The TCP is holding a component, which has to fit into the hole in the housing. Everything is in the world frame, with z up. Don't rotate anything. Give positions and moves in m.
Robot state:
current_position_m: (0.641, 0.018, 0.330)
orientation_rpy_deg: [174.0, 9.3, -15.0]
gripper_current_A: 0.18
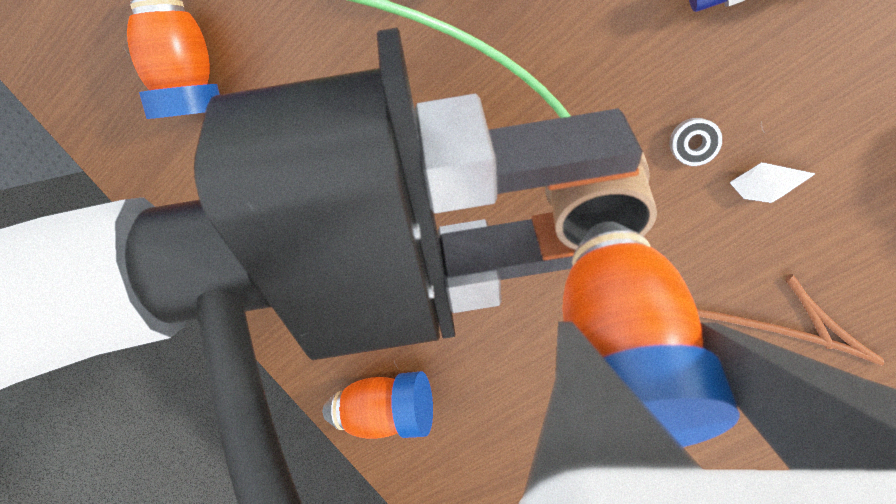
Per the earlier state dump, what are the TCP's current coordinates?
(0.641, 0.018, 0.330)
